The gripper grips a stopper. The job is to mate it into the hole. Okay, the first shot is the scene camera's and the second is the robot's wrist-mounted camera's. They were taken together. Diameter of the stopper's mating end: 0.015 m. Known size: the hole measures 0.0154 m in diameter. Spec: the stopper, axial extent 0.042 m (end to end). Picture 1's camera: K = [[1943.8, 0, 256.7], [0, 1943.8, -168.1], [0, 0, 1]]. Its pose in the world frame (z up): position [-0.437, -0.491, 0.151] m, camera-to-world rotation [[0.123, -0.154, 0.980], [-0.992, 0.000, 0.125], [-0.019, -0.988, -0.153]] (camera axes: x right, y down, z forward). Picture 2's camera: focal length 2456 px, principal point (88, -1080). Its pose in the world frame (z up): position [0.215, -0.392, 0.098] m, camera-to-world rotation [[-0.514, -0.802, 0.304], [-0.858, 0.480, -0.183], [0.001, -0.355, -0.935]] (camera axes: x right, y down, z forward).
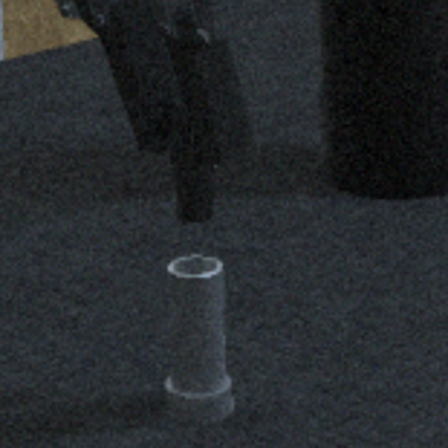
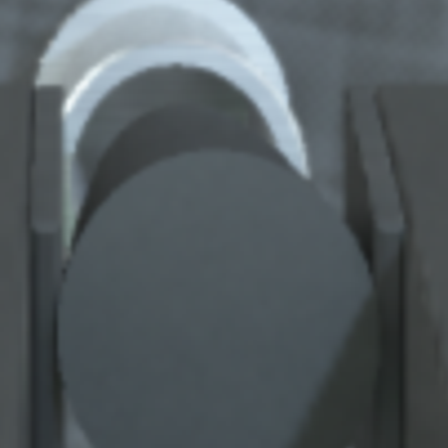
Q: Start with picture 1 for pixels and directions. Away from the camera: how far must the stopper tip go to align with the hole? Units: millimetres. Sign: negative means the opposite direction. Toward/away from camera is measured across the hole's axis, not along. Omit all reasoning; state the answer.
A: 0.0
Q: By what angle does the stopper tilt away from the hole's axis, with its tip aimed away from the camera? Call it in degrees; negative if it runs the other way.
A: 0
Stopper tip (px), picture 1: (194, 216)
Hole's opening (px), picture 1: (195, 266)
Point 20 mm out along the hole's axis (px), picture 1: (194, 210)
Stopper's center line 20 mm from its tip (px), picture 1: (192, 160)
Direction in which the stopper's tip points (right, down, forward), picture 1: [0.02, 0.99, 0.15]
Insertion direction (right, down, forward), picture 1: [0.02, 0.99, 0.15]
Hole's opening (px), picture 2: (177, 181)
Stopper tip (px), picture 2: (186, 215)
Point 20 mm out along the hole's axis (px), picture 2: (187, 220)
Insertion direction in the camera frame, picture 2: [0.00, 0.35, 0.94]
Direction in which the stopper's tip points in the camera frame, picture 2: [0.00, 0.35, 0.94]
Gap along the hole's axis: 17.8 mm
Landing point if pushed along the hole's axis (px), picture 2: (177, 182)
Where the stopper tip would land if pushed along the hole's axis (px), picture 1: (195, 266)
